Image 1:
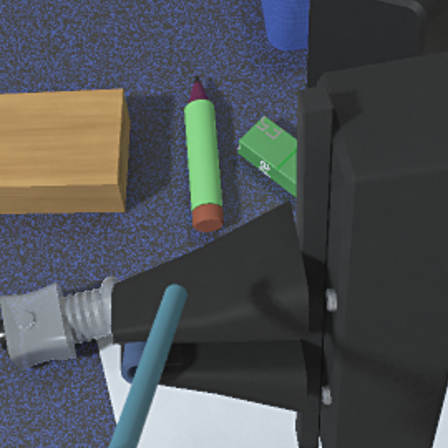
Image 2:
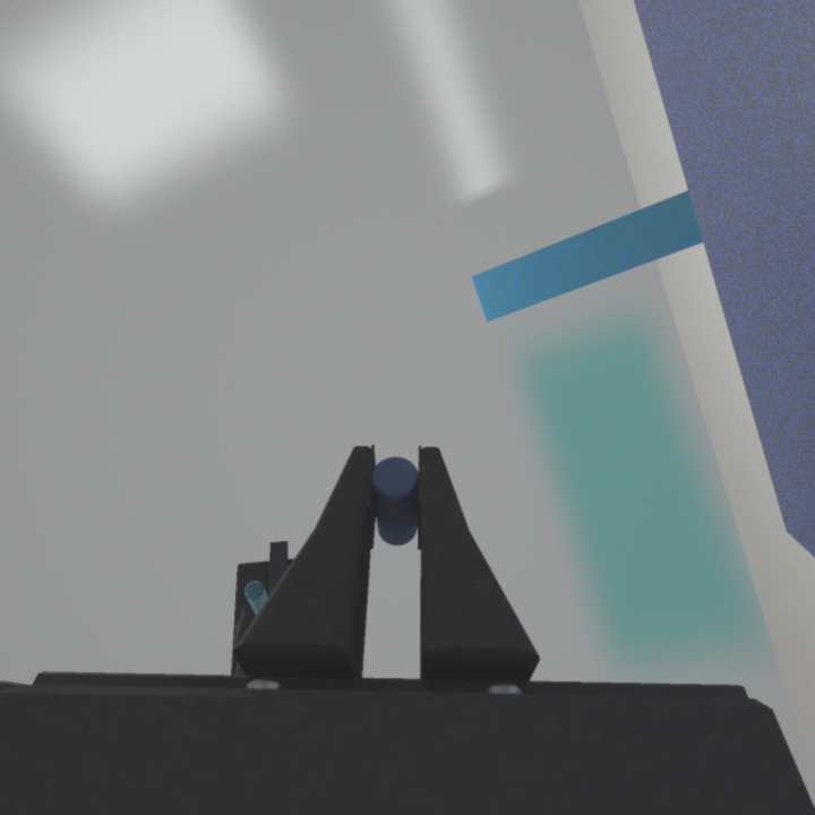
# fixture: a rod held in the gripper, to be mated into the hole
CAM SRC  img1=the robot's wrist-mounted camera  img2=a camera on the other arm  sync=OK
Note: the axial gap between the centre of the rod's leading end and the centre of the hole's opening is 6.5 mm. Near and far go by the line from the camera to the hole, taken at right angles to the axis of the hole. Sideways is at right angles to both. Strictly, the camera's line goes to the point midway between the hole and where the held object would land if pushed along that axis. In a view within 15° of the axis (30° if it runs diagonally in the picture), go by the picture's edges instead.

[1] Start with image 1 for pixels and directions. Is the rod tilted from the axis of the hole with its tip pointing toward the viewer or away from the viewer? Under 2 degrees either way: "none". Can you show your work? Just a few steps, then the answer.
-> If it were straight, the rod would be seen about 45° from end-on
It's seen about 38° from end-on
Its rear end leans 45 - 38 = 7° toward the viewer, so its tip points away from the viewer
=> Away
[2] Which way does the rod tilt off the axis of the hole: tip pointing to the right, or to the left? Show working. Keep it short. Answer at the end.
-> Tip at [176, 292]
30 mm back along its center line: [142, 391]
If it were straight, that would be at [164, 409]
The difference has a component of 24.6 px to the left
At about 5.57 px/mm, that's 24.6 / 5.57 = 4.4 mm
Its rear end leans asin(4.4 / 30) = 8° that way, so its tip points to the right
=> Right
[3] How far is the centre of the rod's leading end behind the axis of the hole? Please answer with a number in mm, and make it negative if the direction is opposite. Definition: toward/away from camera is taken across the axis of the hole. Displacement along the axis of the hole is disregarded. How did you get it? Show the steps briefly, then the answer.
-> Image 1: tip at [176, 292], hole at [140, 374]
Image 2: tip at [254, 589], hole at [397, 526]
Let g be the gap along the axis, d the offset away from image 1's camera, and s the offset to the right in image 1
s ≈ 5.9 mm
In image 1 it looks -17.6 mm out along the axis: 0.78 g + 0.63 d - 0.01 s = -17.6
In image 2 it looks -34.7 mm across the axis (right is positive): 0.99 d + 0.15 s = -34.7
Solving: g = 6.5 mm, d = -35.9 mm
=> -35.9
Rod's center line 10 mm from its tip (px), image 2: [258, 598]
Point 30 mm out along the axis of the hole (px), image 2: [399, 573]
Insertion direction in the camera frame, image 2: [-0.01, -0.62, -0.78]
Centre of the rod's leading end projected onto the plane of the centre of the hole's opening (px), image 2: [247, 579]
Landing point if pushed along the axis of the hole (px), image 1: [179, 269]
